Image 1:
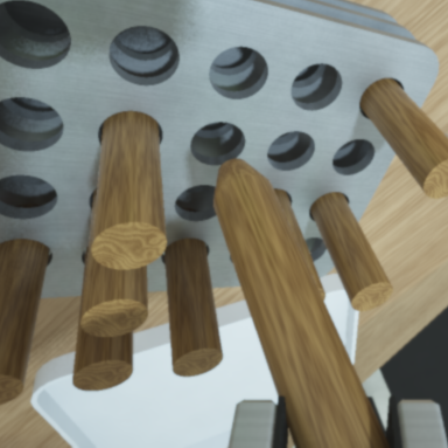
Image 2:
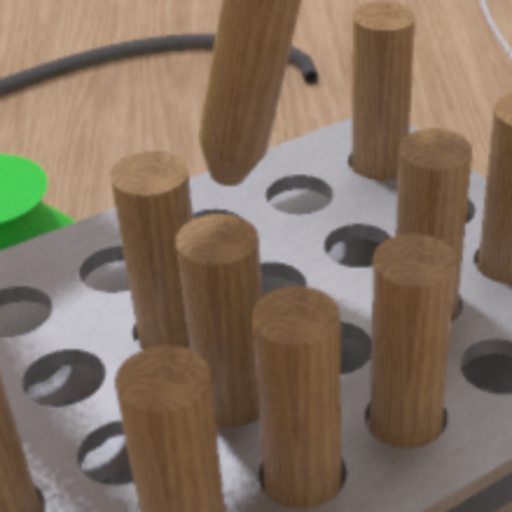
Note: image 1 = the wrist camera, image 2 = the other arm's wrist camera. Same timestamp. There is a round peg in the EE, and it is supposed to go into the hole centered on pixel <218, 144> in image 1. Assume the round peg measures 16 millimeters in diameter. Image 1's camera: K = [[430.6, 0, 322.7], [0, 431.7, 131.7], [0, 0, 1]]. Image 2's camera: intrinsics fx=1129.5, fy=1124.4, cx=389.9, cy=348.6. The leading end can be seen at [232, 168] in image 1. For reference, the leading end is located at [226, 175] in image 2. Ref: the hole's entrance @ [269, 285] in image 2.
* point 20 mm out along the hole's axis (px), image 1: [228, 183]
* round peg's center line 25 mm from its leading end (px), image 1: [262, 245]
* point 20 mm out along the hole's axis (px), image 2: [265, 220]
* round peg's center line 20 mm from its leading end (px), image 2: [240, 104]
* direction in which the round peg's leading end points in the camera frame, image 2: [-0.26, 0.69, 0.68]
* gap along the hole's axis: 27 mm
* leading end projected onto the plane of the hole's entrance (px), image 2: [234, 265]
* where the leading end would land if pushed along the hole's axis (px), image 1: [218, 114]
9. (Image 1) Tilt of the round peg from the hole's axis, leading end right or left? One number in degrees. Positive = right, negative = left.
-5
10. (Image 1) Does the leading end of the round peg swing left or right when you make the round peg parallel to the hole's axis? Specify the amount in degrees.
5 deg right
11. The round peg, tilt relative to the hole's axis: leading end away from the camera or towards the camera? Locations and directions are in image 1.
towards
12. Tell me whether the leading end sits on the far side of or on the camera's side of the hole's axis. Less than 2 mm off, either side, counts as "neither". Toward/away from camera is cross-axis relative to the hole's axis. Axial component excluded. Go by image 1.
camera's side
